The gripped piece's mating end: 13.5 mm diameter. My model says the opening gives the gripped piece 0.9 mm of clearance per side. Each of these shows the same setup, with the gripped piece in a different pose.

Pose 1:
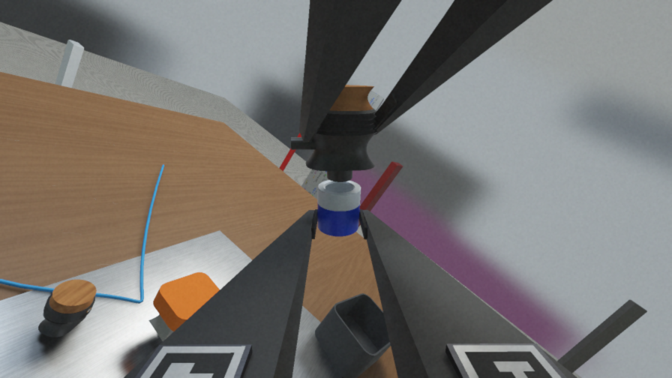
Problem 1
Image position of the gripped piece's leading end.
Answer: (339, 177)
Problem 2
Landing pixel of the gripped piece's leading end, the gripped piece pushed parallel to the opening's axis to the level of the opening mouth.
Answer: (339, 186)

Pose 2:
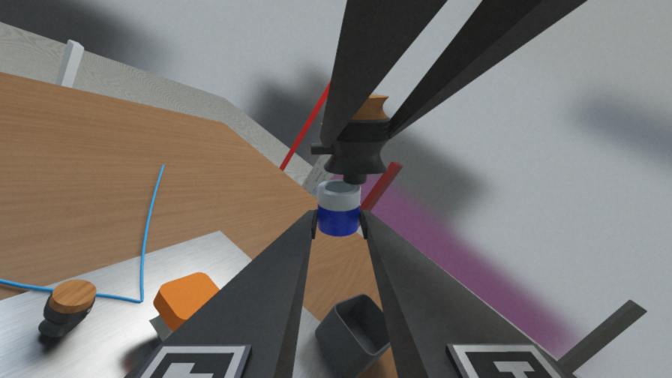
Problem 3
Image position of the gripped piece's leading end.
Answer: (354, 180)
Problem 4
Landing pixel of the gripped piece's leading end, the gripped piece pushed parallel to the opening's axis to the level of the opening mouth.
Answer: (354, 180)
